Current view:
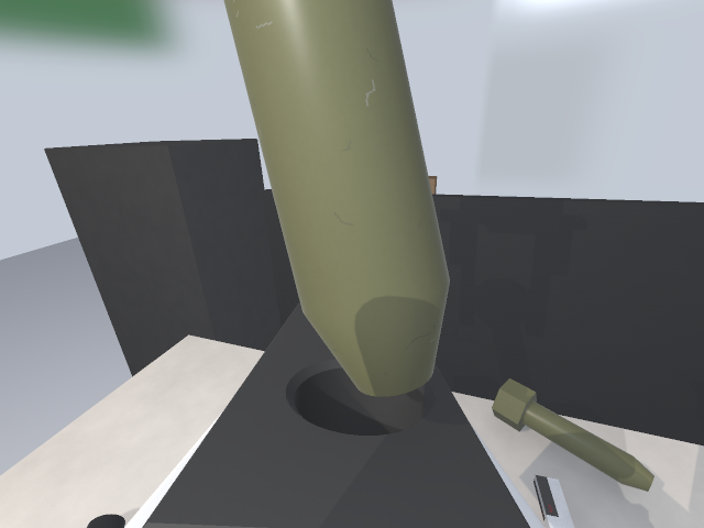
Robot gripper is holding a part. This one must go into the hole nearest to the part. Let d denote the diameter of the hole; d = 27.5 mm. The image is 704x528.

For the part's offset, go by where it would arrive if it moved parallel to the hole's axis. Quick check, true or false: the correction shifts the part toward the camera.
False
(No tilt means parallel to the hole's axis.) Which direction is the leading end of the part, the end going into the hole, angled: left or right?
right
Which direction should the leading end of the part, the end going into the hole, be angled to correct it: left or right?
left
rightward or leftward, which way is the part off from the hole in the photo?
rightward
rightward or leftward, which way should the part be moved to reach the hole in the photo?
leftward
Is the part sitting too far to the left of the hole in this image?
No
